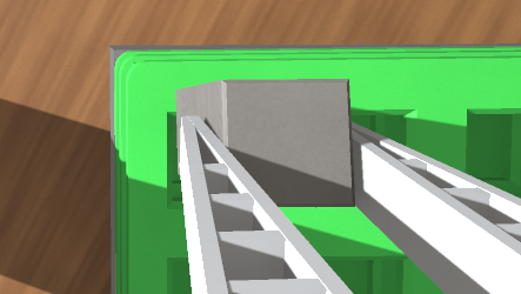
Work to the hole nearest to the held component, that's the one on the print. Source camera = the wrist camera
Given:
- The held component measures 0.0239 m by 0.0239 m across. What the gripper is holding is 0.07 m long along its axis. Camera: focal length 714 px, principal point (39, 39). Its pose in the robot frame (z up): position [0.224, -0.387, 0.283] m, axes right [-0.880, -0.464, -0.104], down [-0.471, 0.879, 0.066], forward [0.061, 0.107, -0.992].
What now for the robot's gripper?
Tilt the held component's back end 3° right and 9° down in the image, pivoting on its leading end. Move the held component 2.4 mm right and 11.2 mm down in the image. Then guide it straight in.
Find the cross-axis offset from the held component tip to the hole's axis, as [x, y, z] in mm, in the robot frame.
[-7.3, 8.8, -0.2]
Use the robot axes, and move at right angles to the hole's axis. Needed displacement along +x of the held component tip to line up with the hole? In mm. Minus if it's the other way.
-7.3
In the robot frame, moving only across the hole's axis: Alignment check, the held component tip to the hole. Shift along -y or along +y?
+y
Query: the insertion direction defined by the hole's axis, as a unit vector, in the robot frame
[0.08, 0.05, -1.00]
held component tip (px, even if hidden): (218, 131)
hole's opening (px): (216, 160)
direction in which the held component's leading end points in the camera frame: [0.06, 0.10, 0.99]
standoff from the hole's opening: 12.2 mm
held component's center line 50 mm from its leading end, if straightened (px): (274, 176)
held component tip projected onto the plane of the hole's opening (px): (209, 123)
